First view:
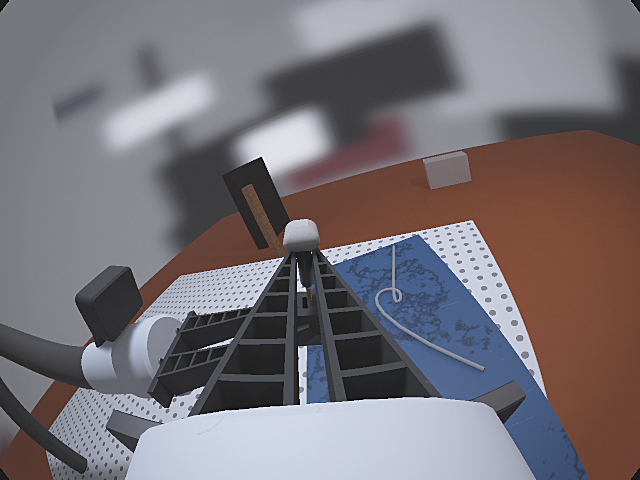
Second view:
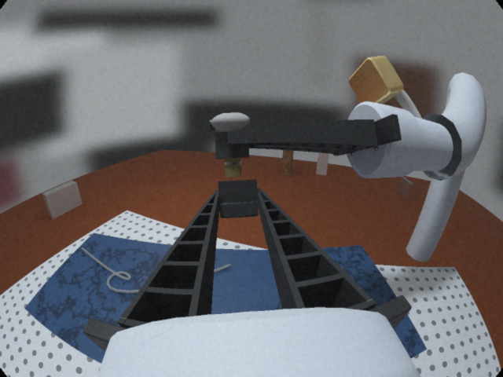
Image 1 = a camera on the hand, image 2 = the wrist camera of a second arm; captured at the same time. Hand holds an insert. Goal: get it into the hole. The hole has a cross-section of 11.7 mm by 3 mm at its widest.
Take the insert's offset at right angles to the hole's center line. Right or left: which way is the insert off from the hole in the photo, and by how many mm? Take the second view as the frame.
Left, 2 mm
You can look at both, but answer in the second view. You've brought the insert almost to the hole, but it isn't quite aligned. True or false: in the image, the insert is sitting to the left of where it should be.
True
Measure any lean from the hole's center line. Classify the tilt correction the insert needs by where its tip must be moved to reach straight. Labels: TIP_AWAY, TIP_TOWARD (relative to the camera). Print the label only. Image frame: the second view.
TIP_TOWARD
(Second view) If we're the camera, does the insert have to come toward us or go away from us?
toward us
